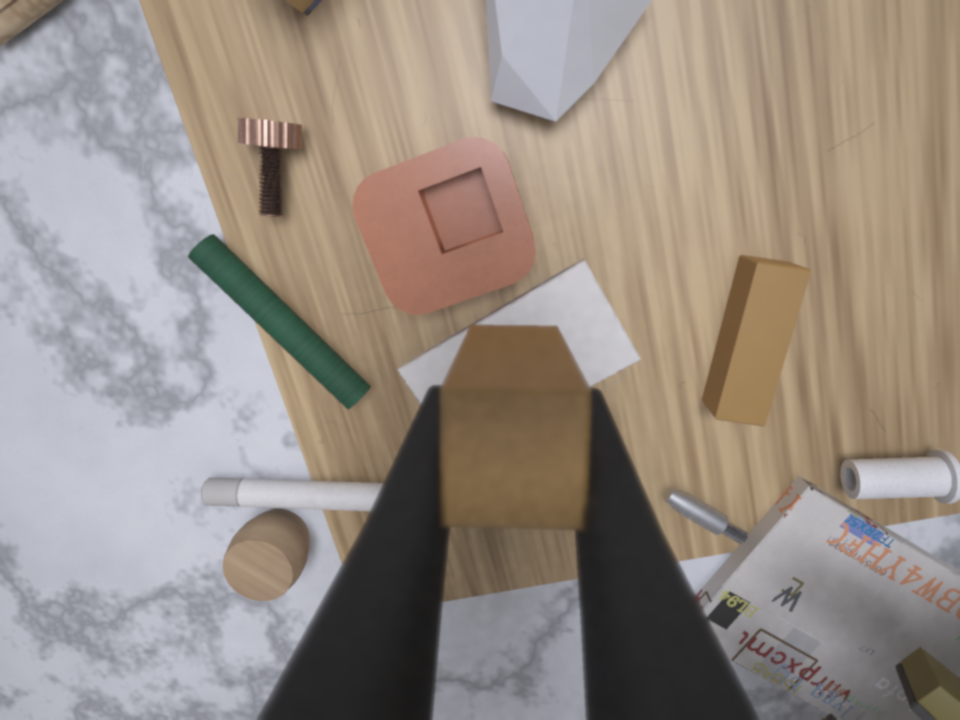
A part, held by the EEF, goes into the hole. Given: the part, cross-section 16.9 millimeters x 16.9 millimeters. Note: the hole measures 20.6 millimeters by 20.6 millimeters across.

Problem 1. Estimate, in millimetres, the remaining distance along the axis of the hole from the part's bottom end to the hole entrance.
Can't tell exactly when looking along the axis: about 64 to 85 mm. A side view would help.

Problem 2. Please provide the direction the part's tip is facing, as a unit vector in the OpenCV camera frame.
[0.05, -0.19, 0.98]

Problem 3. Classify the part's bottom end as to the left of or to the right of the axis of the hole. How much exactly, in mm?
Right, 17 mm

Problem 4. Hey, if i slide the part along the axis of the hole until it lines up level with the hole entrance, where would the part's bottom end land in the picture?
[514, 290]

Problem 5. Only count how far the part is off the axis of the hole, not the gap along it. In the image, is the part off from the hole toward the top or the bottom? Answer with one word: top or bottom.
bottom

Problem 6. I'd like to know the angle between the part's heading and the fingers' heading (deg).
24°

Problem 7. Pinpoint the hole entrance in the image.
[460, 211]

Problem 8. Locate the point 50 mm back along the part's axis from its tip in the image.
[514, 450]

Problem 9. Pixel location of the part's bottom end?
[513, 366]

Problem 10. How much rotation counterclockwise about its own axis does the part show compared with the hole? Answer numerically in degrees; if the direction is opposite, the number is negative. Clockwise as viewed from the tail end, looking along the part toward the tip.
-20

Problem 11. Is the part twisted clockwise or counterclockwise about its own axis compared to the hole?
Clockwise

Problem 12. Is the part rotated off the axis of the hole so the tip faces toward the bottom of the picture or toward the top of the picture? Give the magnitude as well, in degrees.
Down, 6°

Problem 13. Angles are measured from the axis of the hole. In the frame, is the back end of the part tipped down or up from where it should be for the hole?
up

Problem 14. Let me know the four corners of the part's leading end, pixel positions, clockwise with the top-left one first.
[473, 327], [554, 327], [551, 406], [473, 404]
